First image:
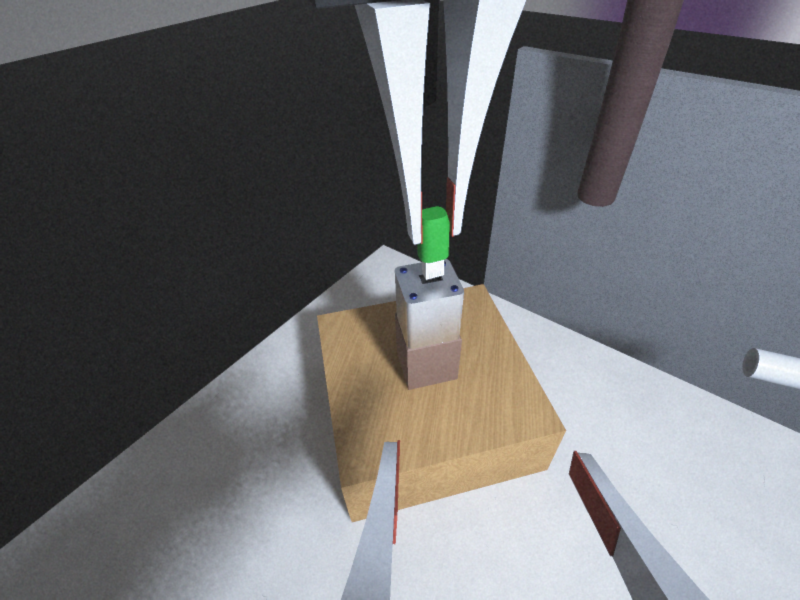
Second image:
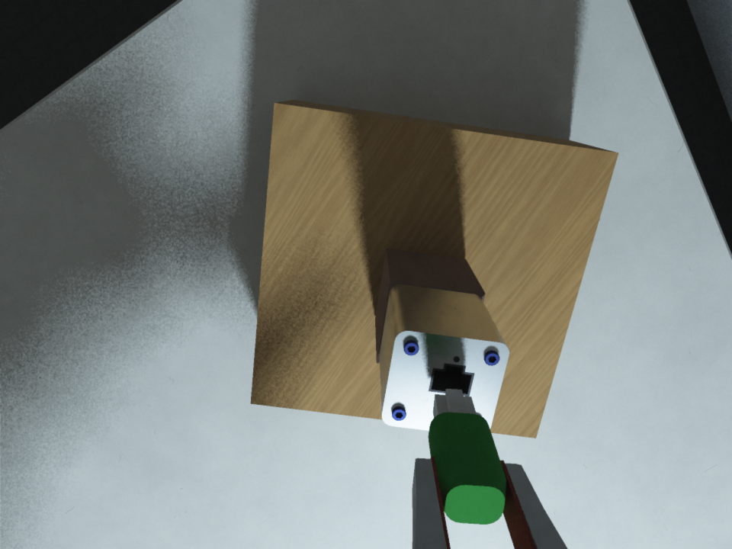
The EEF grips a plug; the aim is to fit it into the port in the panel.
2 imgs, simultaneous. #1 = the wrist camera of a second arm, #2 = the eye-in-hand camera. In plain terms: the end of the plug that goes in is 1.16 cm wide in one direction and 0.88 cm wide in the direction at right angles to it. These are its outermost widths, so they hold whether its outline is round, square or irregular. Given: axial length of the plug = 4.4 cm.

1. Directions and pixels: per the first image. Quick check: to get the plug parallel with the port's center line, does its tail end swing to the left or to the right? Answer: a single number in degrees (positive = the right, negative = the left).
1
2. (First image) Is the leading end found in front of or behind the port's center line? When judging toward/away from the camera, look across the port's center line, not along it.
in front
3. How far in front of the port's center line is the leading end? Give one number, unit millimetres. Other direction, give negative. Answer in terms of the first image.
3.9
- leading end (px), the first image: [433, 274]
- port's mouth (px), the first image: [430, 277]
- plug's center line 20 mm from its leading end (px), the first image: [433, 248]
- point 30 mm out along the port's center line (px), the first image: [432, 239]
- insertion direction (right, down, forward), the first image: [0.02, 0.72, 0.70]
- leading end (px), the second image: [451, 403]
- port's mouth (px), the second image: [451, 382]
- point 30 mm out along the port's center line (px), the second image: [467, 439]
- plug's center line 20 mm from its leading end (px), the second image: [460, 443]
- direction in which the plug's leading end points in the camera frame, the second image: [0.03, -0.33, 0.95]
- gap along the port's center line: 6.4 mm
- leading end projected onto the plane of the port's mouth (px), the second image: [448, 393]
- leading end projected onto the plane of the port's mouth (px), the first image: [432, 282]
